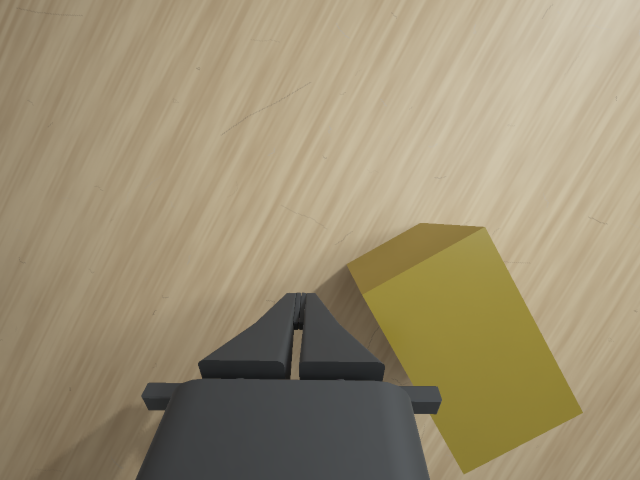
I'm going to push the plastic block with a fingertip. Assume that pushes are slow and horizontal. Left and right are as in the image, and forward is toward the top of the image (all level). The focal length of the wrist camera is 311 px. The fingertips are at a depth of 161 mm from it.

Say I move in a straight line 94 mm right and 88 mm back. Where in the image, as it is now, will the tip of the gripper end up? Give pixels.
[477, 456]

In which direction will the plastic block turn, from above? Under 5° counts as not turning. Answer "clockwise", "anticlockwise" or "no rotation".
anticlockwise

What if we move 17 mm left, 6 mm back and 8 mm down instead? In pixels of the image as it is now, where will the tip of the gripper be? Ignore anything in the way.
[271, 303]

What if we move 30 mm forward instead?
[301, 237]

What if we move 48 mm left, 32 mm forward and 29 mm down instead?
[224, 231]

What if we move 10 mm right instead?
[320, 295]

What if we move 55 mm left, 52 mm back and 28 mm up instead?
[172, 429]
